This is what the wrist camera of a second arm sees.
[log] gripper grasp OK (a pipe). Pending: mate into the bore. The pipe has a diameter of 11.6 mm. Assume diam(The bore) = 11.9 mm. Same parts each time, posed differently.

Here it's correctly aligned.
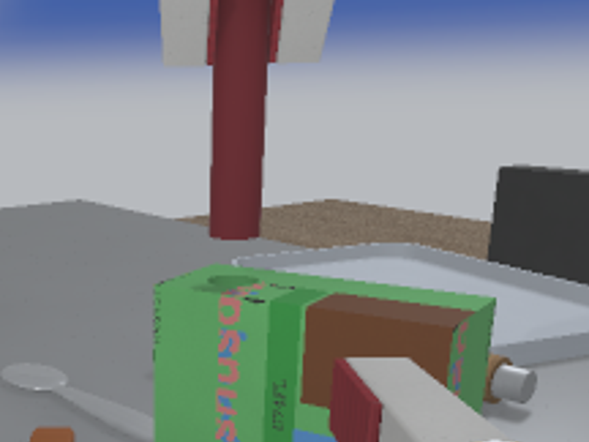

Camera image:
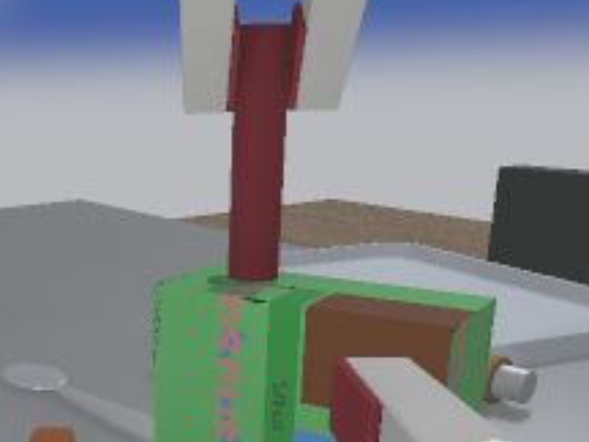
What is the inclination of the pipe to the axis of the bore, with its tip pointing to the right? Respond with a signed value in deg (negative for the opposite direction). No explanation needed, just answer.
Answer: 0
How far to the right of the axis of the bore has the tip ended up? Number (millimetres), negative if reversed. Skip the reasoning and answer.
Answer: 4.5
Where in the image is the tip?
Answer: (252, 276)
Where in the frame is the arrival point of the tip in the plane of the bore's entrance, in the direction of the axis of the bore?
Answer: (252, 279)

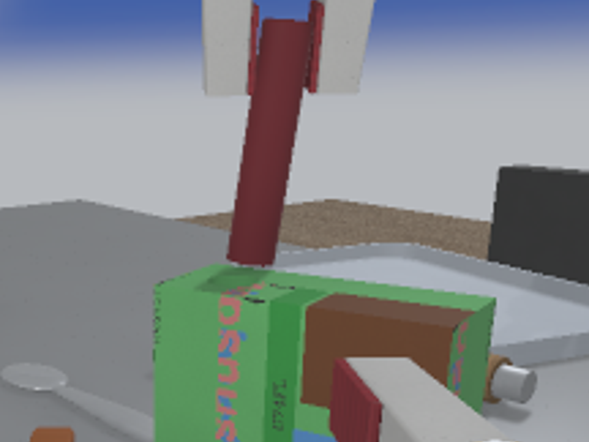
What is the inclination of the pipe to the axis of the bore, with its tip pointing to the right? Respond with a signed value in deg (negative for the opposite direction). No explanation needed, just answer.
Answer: -7
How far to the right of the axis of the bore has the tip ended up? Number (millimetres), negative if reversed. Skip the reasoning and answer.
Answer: 3.8
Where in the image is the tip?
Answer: (250, 261)
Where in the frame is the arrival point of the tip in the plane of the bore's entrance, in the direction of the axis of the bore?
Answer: (249, 269)
